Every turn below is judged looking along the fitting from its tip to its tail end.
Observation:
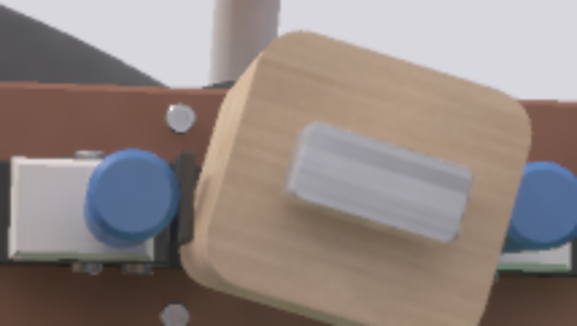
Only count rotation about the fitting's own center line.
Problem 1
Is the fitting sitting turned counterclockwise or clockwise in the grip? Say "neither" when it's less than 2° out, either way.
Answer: clockwise
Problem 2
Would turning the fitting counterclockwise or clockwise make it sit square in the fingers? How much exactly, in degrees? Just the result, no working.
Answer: counterclockwise, 15.2°
